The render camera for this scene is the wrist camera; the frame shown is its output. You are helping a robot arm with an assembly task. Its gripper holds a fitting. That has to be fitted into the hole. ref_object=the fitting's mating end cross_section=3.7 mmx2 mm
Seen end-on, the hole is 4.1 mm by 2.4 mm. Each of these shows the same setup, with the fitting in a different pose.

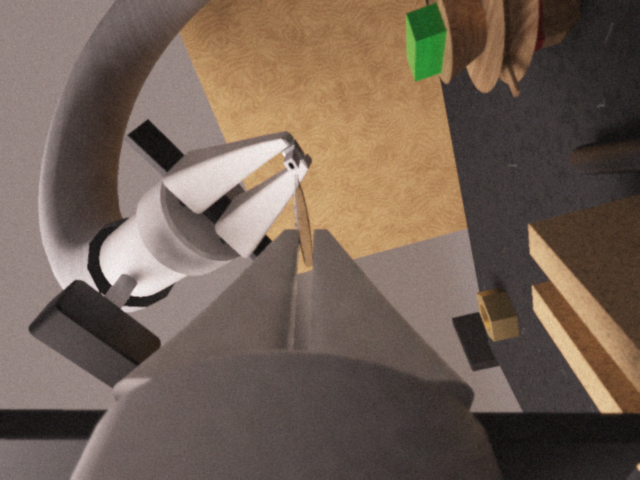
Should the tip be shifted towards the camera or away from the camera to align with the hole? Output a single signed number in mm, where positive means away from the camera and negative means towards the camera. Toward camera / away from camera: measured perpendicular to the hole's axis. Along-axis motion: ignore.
-0.6

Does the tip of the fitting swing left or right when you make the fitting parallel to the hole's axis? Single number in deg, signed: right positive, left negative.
+5.3

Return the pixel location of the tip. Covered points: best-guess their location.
(296, 176)

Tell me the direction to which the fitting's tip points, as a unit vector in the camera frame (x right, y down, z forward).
[-0.10, -0.49, 0.87]

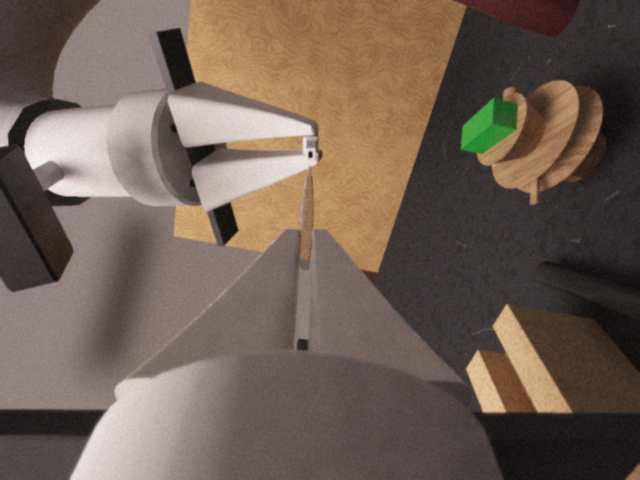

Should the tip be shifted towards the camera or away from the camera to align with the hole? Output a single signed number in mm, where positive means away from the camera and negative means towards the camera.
0.0

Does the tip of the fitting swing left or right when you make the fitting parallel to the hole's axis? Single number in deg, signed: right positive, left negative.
0.0

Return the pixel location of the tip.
(309, 168)

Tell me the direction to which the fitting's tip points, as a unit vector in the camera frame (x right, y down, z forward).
[0.00, -0.55, 0.83]

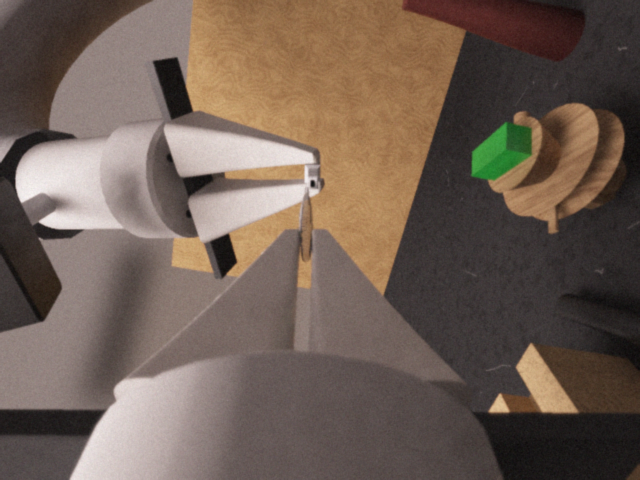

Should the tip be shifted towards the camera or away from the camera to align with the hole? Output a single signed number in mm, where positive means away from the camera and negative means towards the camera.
-2.7

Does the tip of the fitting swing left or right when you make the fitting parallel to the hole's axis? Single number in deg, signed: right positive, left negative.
+0.6

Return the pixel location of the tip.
(306, 189)

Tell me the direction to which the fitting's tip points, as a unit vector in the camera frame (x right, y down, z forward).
[-0.03, -0.39, 0.92]

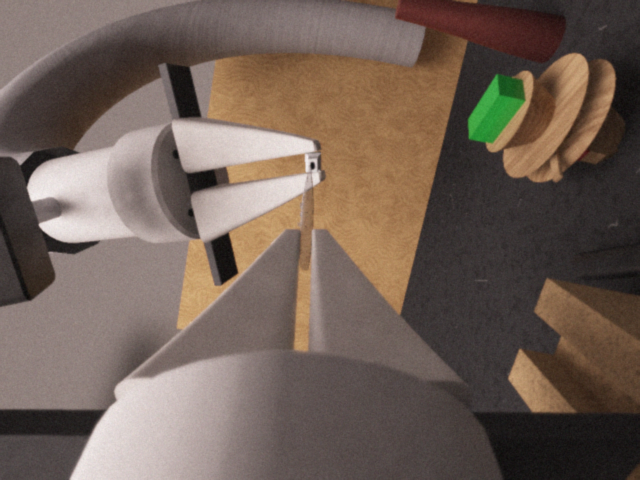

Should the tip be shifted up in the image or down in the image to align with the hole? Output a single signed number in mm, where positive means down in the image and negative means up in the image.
-0.3

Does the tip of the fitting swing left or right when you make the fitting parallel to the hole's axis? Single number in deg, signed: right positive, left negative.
+0.9

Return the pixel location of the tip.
(309, 168)

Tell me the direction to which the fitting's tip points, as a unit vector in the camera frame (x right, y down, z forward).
[0.00, -0.55, 0.83]

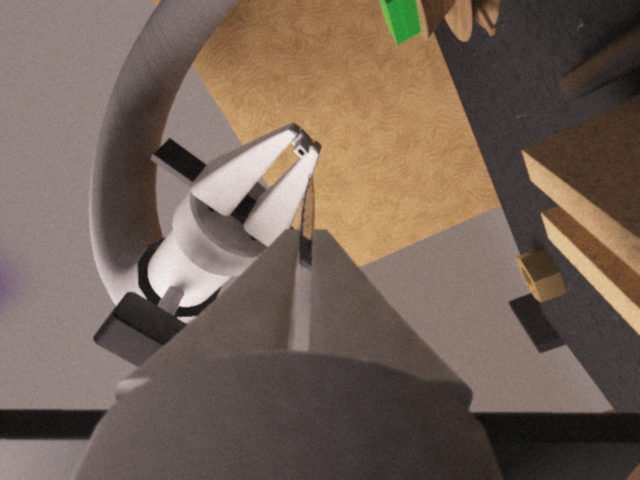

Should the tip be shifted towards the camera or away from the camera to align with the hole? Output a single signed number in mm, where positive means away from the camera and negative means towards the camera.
-2.0

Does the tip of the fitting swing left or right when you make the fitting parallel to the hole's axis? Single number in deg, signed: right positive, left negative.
-0.5

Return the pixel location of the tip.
(311, 175)

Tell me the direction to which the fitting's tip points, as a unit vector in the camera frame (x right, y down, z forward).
[0.01, -0.50, 0.87]

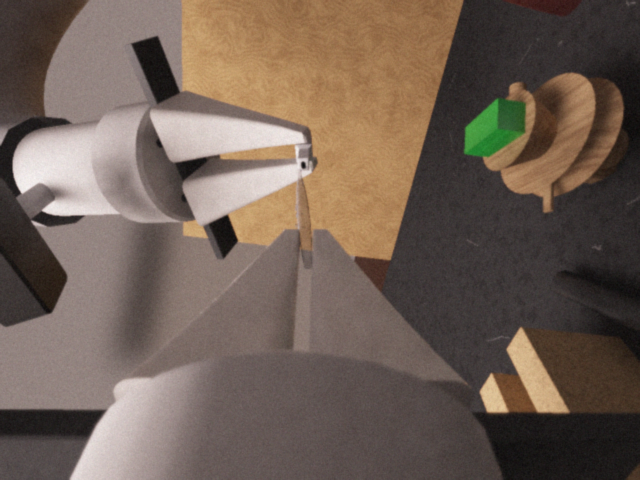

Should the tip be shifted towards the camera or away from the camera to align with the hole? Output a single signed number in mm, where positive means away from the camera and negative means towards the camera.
-2.6

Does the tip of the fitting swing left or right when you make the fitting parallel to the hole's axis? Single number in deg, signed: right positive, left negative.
+4.1

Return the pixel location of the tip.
(299, 171)

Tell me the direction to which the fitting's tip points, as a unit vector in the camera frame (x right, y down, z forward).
[-0.08, -0.53, 0.85]

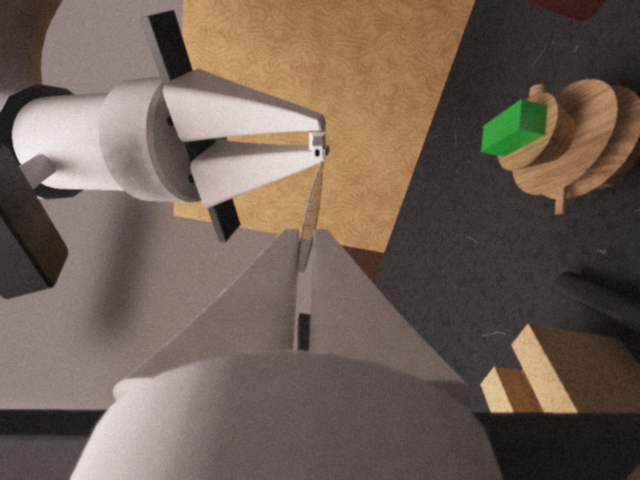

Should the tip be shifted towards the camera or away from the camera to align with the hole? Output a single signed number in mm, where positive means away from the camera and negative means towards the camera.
-2.5

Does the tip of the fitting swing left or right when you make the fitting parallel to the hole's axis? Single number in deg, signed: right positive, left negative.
-5.1

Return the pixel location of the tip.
(321, 162)

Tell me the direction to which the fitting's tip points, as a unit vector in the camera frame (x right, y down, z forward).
[0.09, -0.59, 0.80]

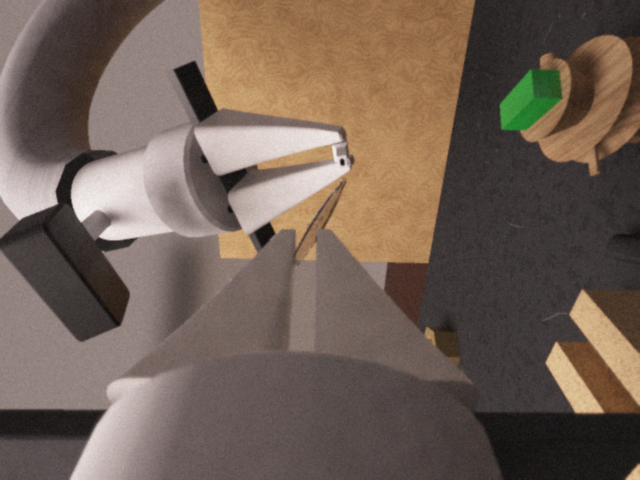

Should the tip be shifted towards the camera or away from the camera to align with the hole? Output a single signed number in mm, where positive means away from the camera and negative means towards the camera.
-4.2

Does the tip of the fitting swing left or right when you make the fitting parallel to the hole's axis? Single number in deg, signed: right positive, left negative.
-13.9

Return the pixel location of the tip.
(345, 180)

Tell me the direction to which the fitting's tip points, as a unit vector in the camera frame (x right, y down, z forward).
[0.26, -0.46, 0.85]
